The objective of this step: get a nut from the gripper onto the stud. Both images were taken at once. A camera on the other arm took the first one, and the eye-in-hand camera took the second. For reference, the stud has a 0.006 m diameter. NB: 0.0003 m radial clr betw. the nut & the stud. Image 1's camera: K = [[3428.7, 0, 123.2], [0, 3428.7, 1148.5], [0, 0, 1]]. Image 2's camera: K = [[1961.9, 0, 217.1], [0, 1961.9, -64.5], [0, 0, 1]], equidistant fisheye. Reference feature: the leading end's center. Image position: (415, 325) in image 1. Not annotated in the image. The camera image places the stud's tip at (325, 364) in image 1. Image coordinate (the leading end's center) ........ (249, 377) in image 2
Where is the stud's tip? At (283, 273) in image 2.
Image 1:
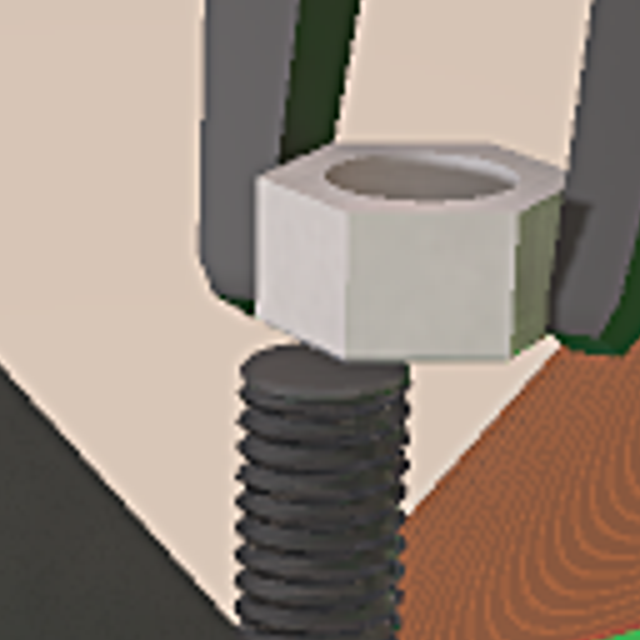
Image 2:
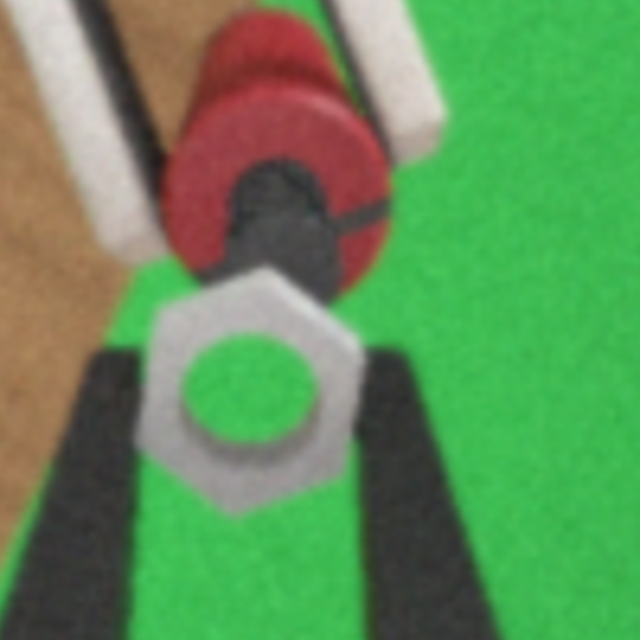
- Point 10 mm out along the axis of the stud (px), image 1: (334, 59)
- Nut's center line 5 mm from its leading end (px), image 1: (422, 179)
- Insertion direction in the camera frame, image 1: [0.00, 0.87, 0.49]
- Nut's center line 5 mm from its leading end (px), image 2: (249, 403)
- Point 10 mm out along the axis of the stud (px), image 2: (287, 317)
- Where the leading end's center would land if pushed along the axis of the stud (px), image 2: (249, 376)
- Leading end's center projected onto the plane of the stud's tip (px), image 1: (415, 329)
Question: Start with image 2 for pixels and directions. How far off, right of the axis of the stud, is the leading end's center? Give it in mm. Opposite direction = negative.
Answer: -1.6
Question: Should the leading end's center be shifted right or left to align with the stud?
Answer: Right
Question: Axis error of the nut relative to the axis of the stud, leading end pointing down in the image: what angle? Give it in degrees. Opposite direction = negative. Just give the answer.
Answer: 0
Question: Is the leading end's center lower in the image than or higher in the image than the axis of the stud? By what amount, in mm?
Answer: 5.1 mm lower
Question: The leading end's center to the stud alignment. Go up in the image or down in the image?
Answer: Up
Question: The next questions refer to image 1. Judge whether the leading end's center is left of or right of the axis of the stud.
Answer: Right
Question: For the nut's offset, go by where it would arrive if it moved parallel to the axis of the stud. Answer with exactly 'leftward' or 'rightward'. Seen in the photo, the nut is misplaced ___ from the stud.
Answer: rightward
